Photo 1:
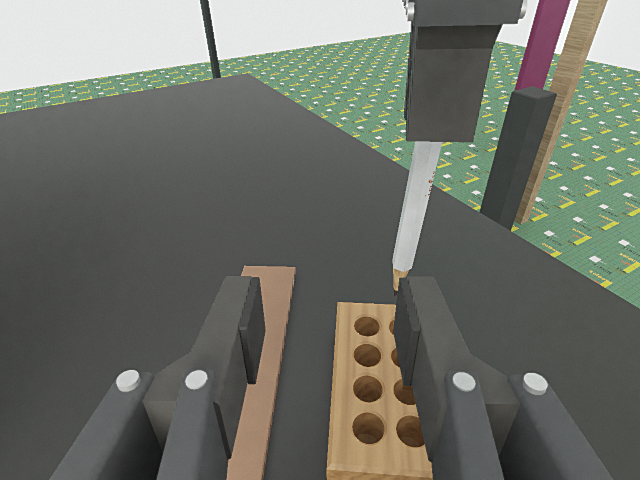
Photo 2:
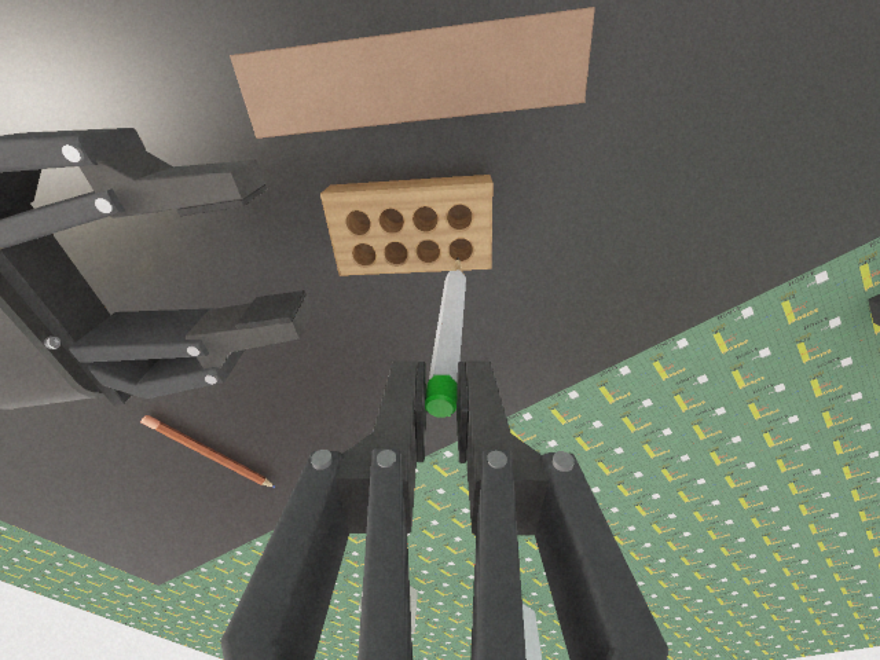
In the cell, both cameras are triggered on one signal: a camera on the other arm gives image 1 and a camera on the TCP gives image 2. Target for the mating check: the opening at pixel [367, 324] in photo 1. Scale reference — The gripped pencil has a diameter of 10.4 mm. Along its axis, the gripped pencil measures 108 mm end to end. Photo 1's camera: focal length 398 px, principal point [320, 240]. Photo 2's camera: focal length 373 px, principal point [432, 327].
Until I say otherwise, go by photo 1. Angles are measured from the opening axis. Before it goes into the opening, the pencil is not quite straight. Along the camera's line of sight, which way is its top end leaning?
Toward the camera
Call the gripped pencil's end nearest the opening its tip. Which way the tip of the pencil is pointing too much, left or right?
It points too much to the left.
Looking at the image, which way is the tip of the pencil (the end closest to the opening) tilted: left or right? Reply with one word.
left
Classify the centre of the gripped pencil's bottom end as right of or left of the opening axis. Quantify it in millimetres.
14 mm right
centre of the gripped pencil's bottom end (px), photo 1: [395, 295]
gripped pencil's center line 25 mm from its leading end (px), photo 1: [402, 262]
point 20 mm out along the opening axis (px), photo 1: [368, 301]
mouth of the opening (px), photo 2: [459, 217]
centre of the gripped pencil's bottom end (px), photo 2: [458, 257]
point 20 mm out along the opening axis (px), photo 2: [460, 229]
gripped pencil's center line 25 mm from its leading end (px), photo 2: [455, 280]
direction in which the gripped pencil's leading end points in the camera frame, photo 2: [0.11, -0.59, 0.80]
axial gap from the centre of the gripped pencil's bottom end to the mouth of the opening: 27 mm
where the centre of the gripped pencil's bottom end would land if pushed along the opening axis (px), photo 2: [458, 240]
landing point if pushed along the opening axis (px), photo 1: [390, 328]
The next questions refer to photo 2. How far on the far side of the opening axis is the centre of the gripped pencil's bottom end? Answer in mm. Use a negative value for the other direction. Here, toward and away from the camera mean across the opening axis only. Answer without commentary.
14
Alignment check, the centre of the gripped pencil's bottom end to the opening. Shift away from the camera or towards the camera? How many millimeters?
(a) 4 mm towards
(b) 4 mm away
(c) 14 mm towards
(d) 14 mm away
c
